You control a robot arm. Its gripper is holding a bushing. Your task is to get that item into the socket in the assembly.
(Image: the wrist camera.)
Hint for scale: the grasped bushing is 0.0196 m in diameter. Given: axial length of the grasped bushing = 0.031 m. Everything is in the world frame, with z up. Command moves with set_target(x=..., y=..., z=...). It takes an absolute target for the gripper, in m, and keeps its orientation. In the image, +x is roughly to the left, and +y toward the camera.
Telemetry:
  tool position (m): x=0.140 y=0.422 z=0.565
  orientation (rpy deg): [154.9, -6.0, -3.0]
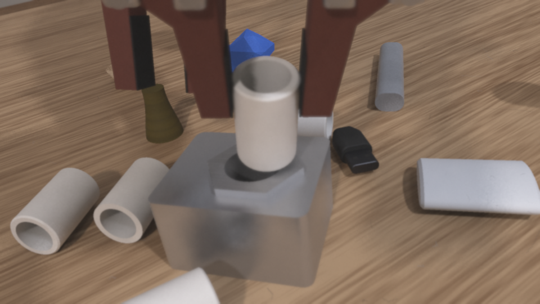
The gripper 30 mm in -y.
set_target(x=0.140, y=0.392, z=0.565)
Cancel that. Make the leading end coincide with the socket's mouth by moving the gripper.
set_target(x=0.145, y=0.424, z=0.561)
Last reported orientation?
[154.9, -6.0, -3.0]
